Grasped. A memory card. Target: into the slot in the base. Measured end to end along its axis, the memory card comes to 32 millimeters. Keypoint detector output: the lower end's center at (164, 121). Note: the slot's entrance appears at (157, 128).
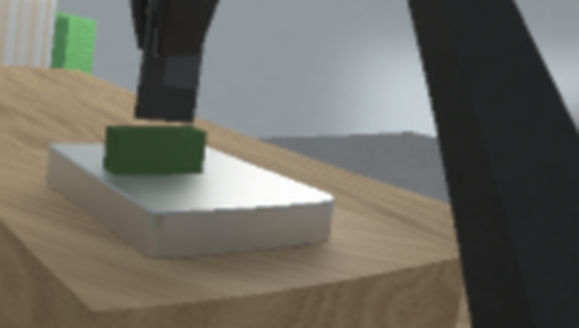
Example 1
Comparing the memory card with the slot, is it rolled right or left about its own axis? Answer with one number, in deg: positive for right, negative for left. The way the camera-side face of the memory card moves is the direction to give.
18
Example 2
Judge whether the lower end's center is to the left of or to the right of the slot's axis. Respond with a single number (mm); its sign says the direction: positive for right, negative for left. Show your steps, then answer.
Lower end at (164, 121), slot at (157, 128)
Gap along the axis ≈ 3.7 mm
Pushed straight in, it lands at (163, 133)
Its miss has a component of 5.9 px right
Scale that way ≈ 3.33 px/mm
Offset = 5.9 / 3.33 = 1.8 mm
Answer: 1.8
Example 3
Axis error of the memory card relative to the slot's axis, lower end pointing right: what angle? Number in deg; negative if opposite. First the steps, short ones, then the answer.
Lower end at (164, 121)
20 mm back along its center line: (173, 55)
If it were straight, that would be at (171, 55)
The difference has a component of 2.3 px right
At about 3.38 px/mm, that's 2.3 / 3.38 = 0.7 mm
Its top leans asin(0.7 / 20) = 2° that way, so its lower end points left
Answer: -2
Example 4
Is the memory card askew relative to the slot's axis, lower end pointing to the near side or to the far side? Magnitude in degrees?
near side, 7°
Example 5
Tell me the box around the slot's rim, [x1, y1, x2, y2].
[117, 126, 196, 129]
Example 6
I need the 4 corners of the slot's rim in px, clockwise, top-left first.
(117, 126), (190, 127), (196, 129), (122, 129)
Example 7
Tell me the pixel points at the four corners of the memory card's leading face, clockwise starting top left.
(132, 118), (188, 123), (193, 124), (138, 119)
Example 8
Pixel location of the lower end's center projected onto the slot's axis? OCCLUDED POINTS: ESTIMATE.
(158, 116)
